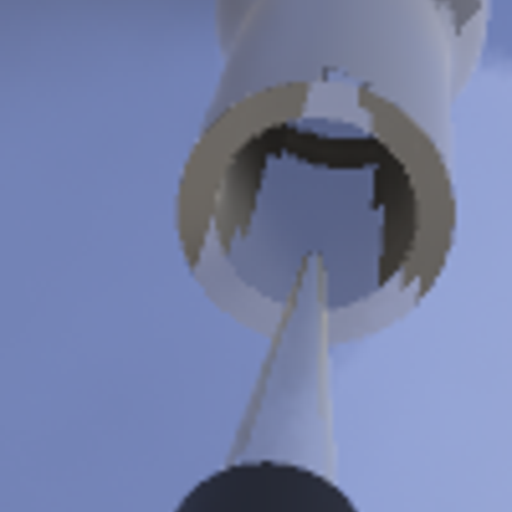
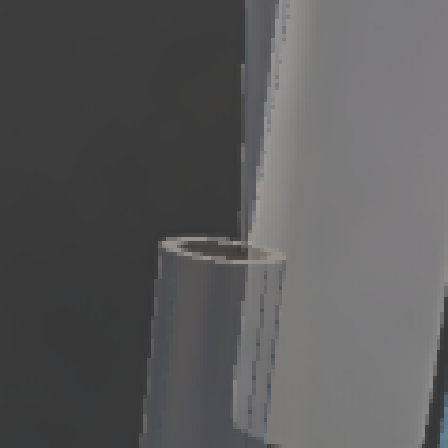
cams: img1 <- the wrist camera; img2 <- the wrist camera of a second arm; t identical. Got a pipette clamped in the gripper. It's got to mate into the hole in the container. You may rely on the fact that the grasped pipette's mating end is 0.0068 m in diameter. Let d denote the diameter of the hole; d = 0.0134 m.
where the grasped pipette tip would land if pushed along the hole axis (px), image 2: (243, 250)
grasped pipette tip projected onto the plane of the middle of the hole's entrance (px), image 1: (313, 262)
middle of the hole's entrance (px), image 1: (316, 215)
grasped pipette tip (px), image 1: (313, 262)
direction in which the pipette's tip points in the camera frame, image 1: [-0.03, -0.25, 0.97]
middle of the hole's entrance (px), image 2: (223, 250)
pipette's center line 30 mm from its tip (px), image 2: (263, 45)
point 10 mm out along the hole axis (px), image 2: (229, 182)

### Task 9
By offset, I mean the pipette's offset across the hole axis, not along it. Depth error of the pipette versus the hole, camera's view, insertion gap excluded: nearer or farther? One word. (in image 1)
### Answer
farther

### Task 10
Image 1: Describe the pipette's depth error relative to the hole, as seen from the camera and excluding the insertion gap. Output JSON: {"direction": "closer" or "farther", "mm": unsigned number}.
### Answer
{"direction": "farther", "mm": 3.3}
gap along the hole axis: 0.2 mm
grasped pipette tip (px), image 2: (243, 249)

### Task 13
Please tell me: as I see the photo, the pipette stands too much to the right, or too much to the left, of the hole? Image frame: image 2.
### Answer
Too much to the right

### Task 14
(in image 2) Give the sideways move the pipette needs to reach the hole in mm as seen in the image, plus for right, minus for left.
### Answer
-3.0 mm
